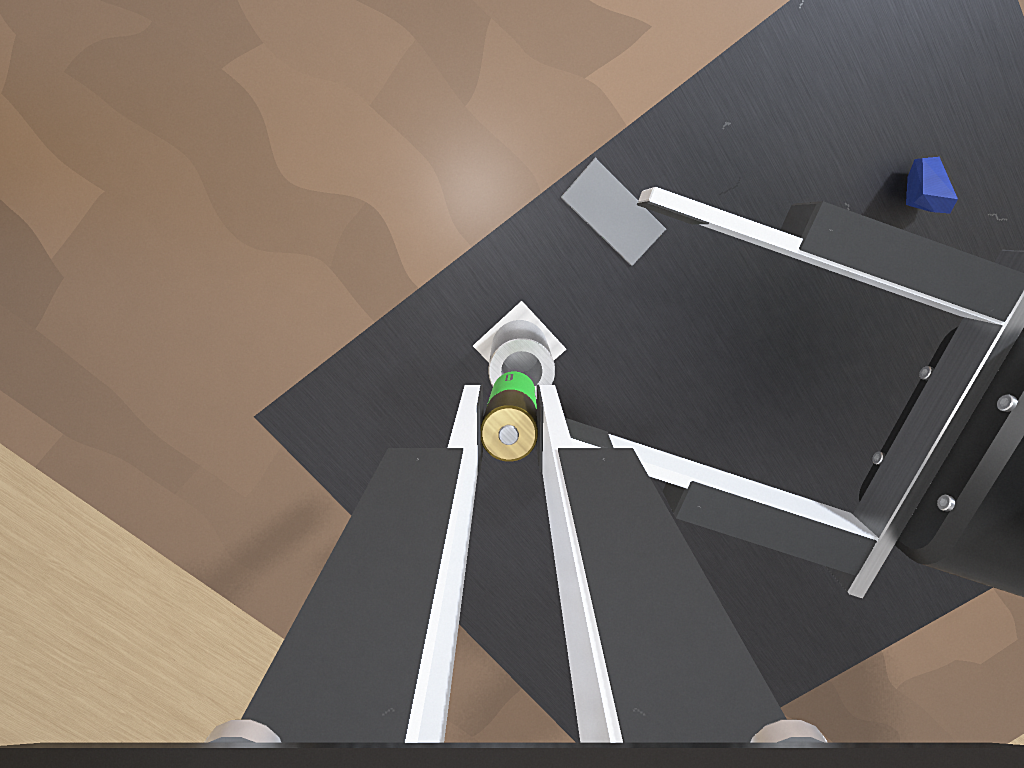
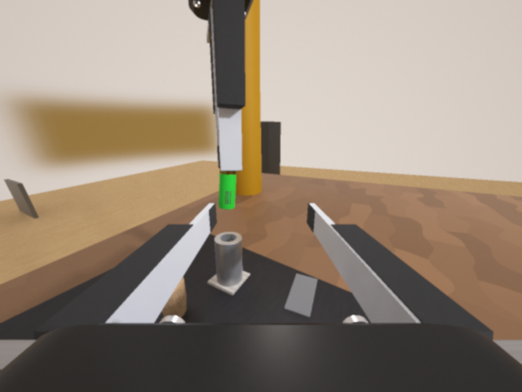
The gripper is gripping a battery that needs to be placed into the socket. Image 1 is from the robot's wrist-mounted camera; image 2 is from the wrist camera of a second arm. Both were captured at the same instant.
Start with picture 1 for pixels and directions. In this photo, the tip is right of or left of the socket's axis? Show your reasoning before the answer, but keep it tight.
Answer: Tip at (513, 392), socket at (521, 371)
Gap along the axis ≈ 28.4 mm
Pushed straight in, it lands at (513, 371)
Its miss has a component of 8.7 px left
Scale that way ≈ 2.64 px/mm
Offset = 8.7 / 2.64 = 3.3 mm
So: left

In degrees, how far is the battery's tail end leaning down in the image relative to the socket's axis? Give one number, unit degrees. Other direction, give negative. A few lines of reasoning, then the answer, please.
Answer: Tip at (513, 392)
50 mm back along its center line: (508, 434)
If it were straight, that would be at (515, 449)
The difference has a component of 15.5 px up in the image
At about 3.83 px/mm, that's 15.5 / 3.83 = 4.0 mm
Its tail end leans asin(4.0 / 50) = 5° that way, so its tip points down in the image
So: -5

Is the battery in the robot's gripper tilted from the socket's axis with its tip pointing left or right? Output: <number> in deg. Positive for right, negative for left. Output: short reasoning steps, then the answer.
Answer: Tip at (513, 392)
50 mm back along its center line: (508, 434)
If it were straight, that would be at (515, 449)
The difference has a component of 7.2 px left
At about 4.09 px/mm, that's 7.2 / 4.09 = 1.8 mm
Its tail end leans asin(1.8 / 50) = 2° that way, so its tip points right
So: 2

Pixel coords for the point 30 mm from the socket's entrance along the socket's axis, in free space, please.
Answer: (523, 393)

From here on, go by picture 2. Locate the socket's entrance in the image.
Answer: (228, 237)

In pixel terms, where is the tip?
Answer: (226, 207)

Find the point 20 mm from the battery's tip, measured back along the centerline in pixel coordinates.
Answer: (227, 185)

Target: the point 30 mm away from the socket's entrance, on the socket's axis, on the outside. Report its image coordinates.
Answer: (227, 206)

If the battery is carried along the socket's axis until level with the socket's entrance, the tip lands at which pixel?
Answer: (227, 236)

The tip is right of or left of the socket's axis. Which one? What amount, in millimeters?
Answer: 0.5 mm left
